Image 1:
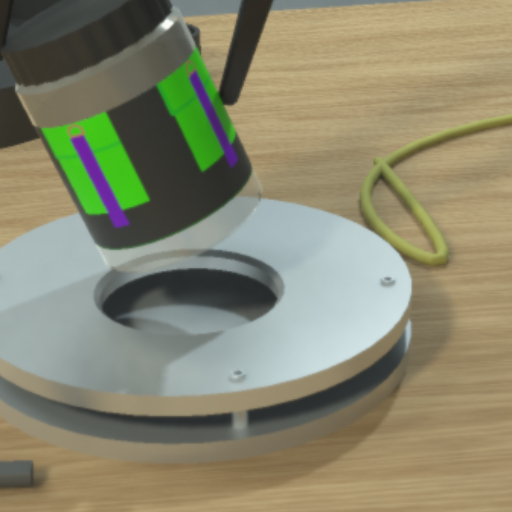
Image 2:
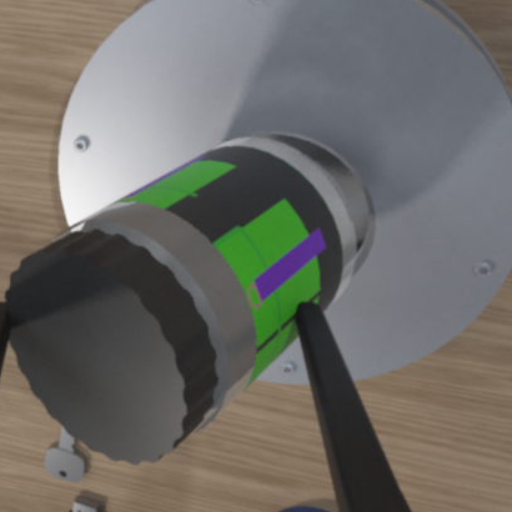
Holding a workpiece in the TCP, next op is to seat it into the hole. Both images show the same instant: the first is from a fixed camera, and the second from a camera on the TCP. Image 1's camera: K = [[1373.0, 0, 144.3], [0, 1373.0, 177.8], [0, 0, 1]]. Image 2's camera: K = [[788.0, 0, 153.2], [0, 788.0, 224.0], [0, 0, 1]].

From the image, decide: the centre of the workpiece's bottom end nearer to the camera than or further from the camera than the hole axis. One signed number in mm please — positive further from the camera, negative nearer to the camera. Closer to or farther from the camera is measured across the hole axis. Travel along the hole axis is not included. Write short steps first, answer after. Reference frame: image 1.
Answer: Image 1: leading end at [184, 227], hole at [188, 289]
Image 2: leading end at [268, 227], hole at [274, 221]
Let g be the gap along the axis, d the offset away from image 1's camera, and s the offset to the right in image 1
s ≈ -0.2 mm
In image 1 it looks 20.5 mm out along the axis: 0.9 g + 0.45 d = 20.5
In image 2 it looks 2.4 mm out along the axis: 0.51 g - 0.86 d - 0.1 s = 2.4
Solving: g = 18.6 mm, d = 8.3 mm
Answer: 8.3

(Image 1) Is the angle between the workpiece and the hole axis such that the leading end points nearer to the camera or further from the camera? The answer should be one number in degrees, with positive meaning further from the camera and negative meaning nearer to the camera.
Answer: -1
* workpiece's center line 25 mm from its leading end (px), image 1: [153, 163]
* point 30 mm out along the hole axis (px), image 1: [184, 206]
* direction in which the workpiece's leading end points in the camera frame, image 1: [0.42, 0.85, 0.32]
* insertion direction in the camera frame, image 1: [0.06, 0.93, 0.37]
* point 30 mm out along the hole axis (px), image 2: [259, 270]
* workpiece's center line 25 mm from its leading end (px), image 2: [223, 261]
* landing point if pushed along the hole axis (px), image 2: [277, 199]
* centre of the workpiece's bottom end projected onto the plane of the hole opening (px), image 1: [187, 278]
